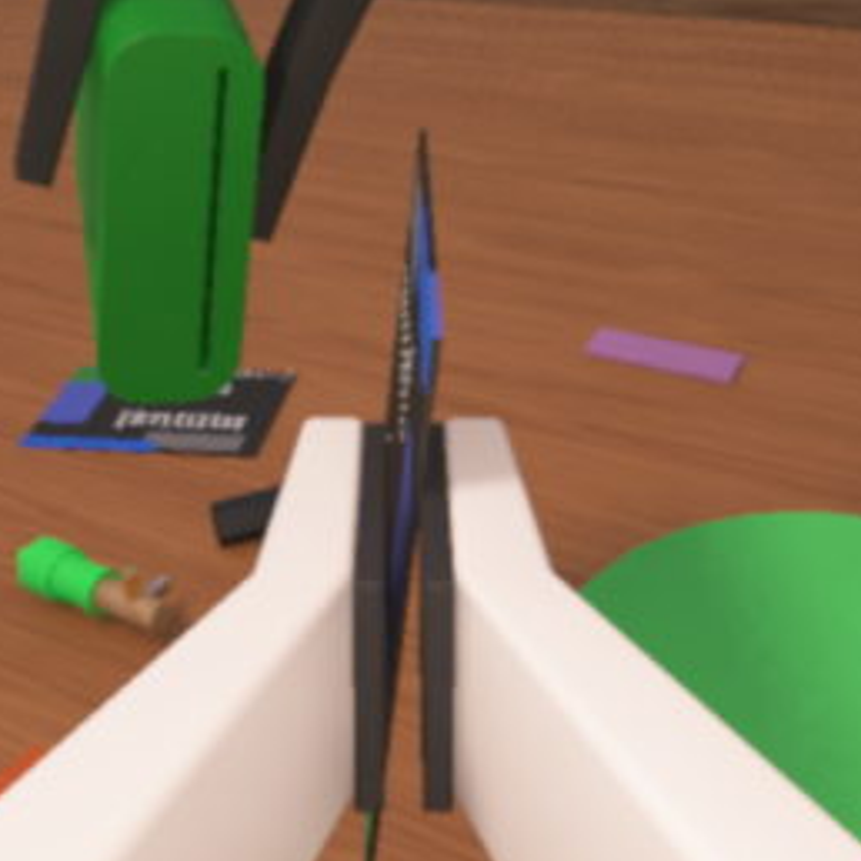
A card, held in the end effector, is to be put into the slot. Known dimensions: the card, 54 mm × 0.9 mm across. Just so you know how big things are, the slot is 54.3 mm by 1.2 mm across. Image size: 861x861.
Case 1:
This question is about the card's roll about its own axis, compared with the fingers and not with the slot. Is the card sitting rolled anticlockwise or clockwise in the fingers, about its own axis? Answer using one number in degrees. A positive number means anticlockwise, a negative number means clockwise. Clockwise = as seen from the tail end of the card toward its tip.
-7
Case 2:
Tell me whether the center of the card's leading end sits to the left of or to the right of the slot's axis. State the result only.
right
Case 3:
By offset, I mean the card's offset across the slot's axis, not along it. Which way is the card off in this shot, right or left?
It's off to the right.
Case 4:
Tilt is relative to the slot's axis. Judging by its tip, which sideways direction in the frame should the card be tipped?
Left
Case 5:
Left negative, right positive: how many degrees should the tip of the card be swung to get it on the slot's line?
-10°
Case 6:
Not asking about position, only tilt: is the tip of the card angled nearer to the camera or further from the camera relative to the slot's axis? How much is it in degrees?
further, 17°
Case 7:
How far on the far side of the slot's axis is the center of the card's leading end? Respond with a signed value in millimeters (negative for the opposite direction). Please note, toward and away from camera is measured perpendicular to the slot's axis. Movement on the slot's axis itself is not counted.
10.3
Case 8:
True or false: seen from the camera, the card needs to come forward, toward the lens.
True
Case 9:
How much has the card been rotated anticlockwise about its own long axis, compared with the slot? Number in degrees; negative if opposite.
-1
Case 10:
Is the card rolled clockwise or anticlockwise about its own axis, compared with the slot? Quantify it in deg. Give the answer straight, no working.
clockwise, 1°
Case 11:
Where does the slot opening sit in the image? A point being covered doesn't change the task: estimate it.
x=213, y=229
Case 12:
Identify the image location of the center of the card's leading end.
x=401, y=304
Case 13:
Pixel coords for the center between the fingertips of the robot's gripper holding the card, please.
x=403, y=515
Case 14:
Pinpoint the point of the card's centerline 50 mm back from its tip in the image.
x=401, y=448
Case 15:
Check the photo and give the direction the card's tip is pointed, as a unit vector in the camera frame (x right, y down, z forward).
[0.00, -0.24, 0.97]
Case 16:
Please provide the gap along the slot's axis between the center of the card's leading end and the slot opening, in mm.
23.7 mm
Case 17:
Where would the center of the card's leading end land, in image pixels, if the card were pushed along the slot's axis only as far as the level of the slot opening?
x=365, y=229
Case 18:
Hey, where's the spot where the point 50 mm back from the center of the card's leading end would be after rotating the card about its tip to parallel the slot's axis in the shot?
x=510, y=525
